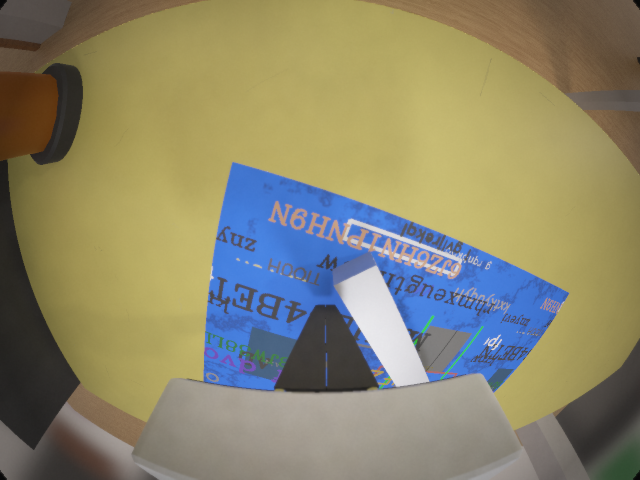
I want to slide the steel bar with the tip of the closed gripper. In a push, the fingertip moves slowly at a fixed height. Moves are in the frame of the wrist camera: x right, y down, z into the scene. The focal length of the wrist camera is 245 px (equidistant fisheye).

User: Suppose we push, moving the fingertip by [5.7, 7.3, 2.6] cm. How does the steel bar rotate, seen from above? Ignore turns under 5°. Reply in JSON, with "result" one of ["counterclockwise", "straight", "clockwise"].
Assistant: {"result": "straight"}

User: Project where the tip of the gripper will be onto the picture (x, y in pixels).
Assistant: [391, 377]

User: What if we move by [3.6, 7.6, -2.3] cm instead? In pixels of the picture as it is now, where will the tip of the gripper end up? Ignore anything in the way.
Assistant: [378, 419]

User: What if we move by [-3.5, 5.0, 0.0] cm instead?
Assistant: [274, 373]
